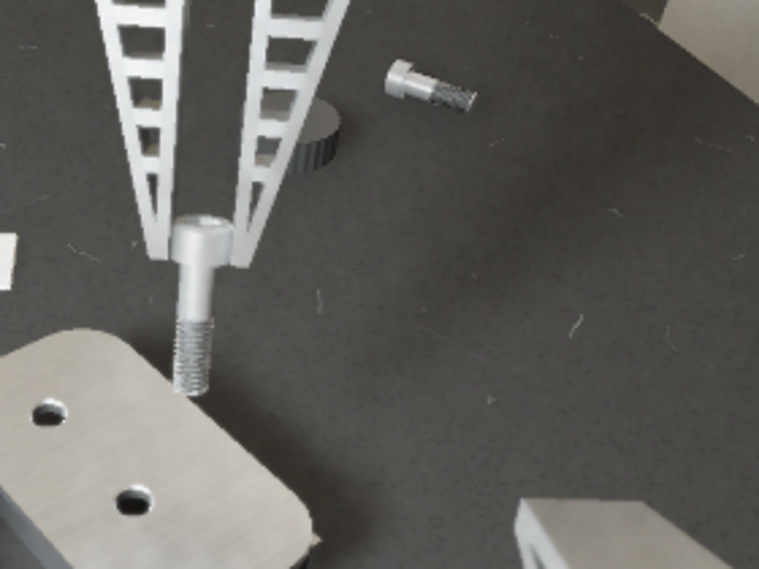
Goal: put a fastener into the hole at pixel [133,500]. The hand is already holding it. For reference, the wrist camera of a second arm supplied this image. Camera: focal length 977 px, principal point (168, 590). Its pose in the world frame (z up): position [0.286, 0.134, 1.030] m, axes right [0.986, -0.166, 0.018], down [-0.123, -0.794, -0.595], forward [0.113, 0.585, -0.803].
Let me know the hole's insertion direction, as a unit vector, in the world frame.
[0.00, 0.00, -1.00]

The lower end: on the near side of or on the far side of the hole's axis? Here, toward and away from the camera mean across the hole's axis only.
Far side

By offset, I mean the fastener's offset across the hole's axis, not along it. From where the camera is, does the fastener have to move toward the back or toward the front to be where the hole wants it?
front

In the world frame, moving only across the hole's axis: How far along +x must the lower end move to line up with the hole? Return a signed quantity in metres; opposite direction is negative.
-0.0136

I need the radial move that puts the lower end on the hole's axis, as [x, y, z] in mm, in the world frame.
[-13.6, -6.5, 0.0]

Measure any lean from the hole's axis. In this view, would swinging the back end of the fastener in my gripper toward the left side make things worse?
No

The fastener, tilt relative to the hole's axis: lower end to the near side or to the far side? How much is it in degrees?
Near side, 20.0 deg

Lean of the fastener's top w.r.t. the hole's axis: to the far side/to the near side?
Far side

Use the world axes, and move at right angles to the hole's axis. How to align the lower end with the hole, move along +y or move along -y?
-y

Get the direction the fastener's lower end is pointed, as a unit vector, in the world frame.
[-0.10, -0.33, -0.94]

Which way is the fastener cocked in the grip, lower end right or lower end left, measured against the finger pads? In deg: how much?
0.0 deg

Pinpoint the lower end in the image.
(189, 388)

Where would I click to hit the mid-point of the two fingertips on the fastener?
(201, 254)

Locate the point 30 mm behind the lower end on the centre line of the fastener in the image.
(201, 246)

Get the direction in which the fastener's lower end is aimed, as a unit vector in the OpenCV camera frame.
[-0.06, 0.83, 0.55]

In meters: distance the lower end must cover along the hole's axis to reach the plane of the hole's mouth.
0.0268 m

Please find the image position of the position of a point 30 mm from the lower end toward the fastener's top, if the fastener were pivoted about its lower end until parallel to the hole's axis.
(195, 269)

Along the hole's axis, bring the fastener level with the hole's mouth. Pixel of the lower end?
(185, 474)
